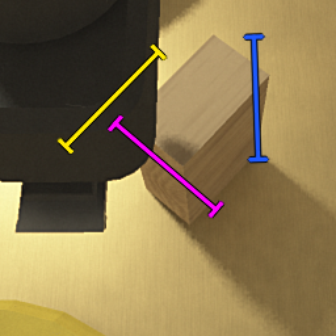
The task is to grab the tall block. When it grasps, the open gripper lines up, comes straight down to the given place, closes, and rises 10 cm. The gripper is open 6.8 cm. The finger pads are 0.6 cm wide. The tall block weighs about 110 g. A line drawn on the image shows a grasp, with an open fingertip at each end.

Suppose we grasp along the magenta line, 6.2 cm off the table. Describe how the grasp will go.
It's held firmly, and lifts cleanly.
